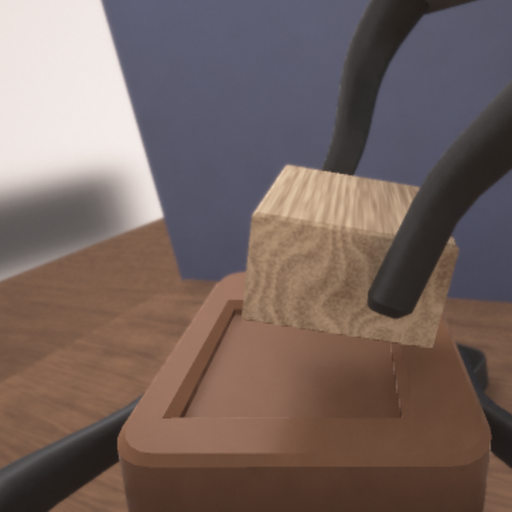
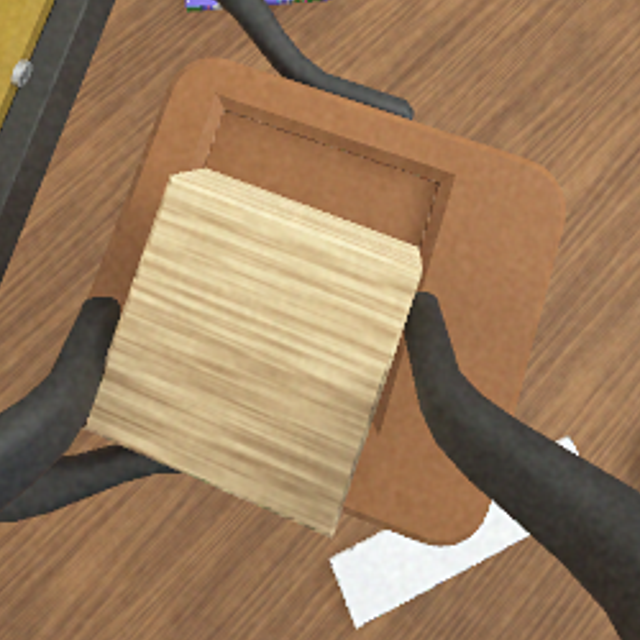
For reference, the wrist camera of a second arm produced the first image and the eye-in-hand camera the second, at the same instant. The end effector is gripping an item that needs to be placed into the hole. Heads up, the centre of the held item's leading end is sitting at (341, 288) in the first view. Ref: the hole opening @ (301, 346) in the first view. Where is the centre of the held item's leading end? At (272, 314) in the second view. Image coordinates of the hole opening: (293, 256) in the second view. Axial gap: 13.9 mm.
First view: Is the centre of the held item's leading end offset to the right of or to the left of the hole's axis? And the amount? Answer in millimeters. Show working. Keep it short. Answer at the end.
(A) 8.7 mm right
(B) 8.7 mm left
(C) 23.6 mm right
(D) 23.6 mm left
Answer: Leading end at (341, 288), hole at (301, 346)
Gap along the axis ≈ 13.9 mm
Pushed straight in, it lands at (341, 346)
Its miss has a component of 39.4 px right
Scale that way ≈ 4.55 px/mm
Offset = 39.4 / 4.55 = 8.7 mm
Answer: A

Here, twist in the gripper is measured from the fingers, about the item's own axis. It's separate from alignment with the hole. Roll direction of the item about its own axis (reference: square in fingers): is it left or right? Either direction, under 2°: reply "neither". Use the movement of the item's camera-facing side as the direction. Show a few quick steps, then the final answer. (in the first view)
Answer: Across its leading end, its midline runs from (264, 276) to (416, 300)
Square in the fingers, that would run from (263, 290) to (409, 286)
So it's rolled about 21° left
Answer: left

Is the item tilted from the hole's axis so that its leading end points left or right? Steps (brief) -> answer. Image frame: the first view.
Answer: Leading end at (341, 288)
20 mm back along its center line: (357, 200)
If it were straight, that would be at (340, 197)
The difference has a component of 16.0 px right
At about 5.02 px/mm, that's 16.0 / 5.02 = 3.2 mm
Its tail end leans asin(3.2 / 20) = 9° that way, so its leading end points left
Answer: left

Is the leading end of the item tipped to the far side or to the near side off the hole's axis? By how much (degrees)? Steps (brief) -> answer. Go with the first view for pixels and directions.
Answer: If it were straight, the item would be seen about 64° from end-on
It's seen about 61° from end-on
Its tail end leans 64 - 61 = 3° to the near side, so its leading end points to the far side
Answer: far side, 3°
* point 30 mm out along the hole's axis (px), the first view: (297, 216)
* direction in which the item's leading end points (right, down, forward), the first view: [-0.17, 0.93, 0.33]
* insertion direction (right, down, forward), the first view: [0.00, 0.96, 0.28]
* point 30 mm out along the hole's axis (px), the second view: (288, 260)
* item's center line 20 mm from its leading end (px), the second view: (248, 351)
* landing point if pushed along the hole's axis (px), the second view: (276, 307)

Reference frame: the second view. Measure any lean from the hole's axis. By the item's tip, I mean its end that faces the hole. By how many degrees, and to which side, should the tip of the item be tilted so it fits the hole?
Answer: 6° to the left

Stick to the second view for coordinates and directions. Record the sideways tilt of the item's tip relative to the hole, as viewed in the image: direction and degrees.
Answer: Right, 6°
